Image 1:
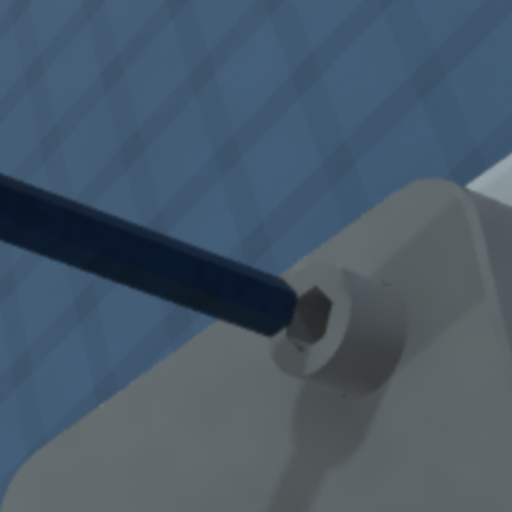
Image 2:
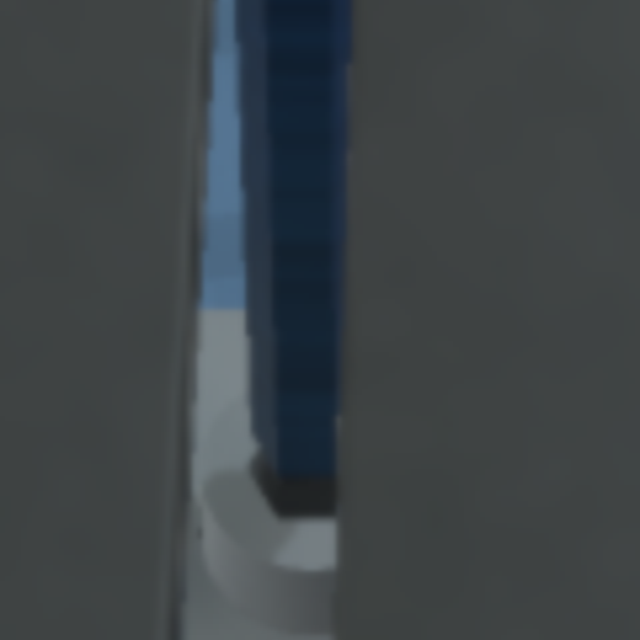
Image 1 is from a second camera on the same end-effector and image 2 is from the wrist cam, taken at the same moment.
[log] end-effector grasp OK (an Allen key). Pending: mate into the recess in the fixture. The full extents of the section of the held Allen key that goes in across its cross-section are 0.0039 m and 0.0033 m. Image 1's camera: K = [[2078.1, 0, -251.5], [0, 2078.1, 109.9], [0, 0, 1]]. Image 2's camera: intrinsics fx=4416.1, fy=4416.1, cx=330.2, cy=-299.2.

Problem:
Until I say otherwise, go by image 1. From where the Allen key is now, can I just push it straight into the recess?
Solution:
Yes. It's lined up and straight, so slide it straight in.
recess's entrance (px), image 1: x=308, y=318
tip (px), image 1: x=280, y=309
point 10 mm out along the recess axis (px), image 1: x=183, y=271
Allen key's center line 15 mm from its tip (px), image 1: x=85, y=238
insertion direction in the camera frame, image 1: [0.87, 0.33, 0.37]
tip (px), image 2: x=308, y=435
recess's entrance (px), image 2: x=312, y=468
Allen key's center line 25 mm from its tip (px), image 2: x=301, y=7
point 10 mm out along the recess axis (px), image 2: x=311, y=314
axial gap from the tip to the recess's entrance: 2.2 mm
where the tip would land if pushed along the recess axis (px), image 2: x=308, y=468
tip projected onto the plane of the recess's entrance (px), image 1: x=307, y=319
